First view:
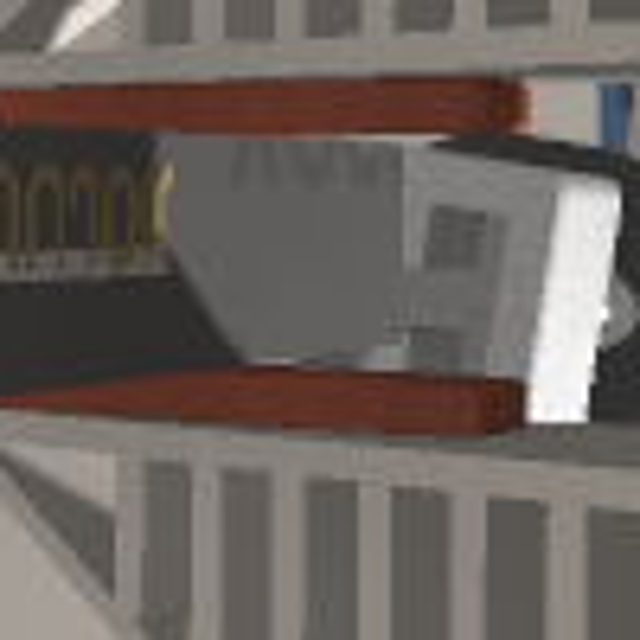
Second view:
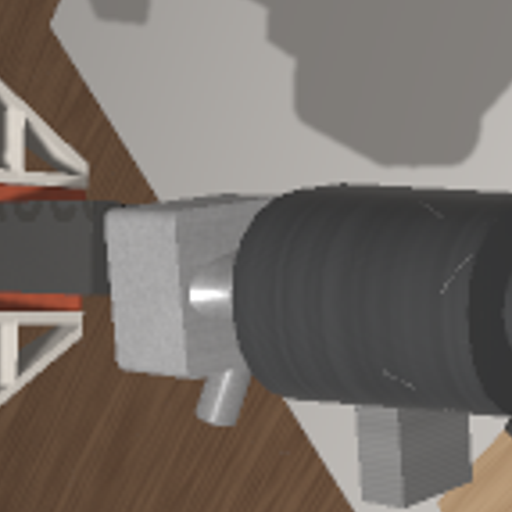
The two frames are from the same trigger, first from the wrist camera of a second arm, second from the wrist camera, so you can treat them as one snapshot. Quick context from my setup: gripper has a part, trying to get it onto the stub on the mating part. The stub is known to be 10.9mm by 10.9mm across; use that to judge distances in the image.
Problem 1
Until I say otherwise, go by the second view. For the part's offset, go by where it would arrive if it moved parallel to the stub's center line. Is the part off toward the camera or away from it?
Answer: toward

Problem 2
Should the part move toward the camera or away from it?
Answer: away

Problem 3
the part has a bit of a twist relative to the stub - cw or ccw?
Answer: ccw

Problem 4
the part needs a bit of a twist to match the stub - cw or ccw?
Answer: cw

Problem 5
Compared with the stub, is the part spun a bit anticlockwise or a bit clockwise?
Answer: anticlockwise

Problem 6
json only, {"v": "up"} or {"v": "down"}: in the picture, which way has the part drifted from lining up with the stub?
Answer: {"v": "down"}

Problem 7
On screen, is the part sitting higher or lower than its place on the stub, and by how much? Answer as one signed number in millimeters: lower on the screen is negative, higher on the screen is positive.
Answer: -3.4 mm

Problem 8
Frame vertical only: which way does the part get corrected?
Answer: Toward the top
